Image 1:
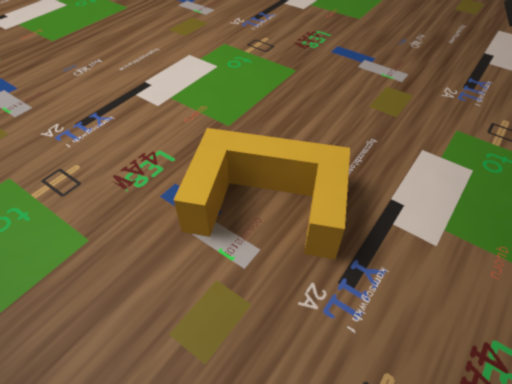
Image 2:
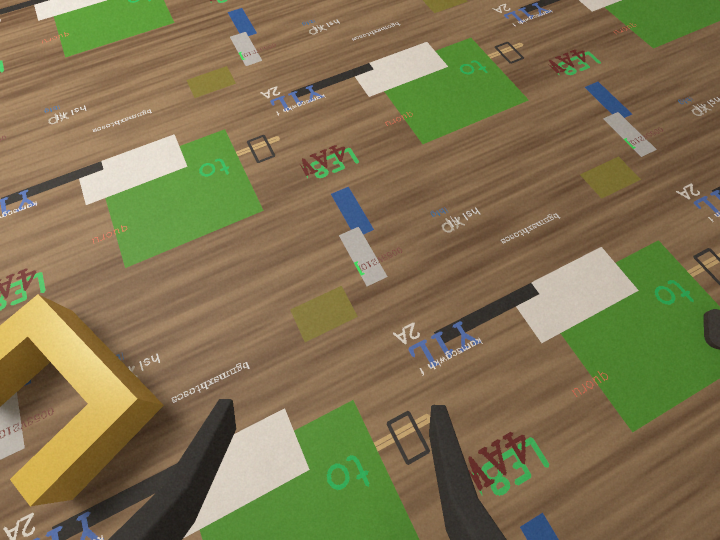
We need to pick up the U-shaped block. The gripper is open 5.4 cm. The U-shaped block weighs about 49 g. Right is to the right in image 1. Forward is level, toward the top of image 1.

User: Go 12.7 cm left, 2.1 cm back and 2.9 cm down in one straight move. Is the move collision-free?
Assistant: Yes
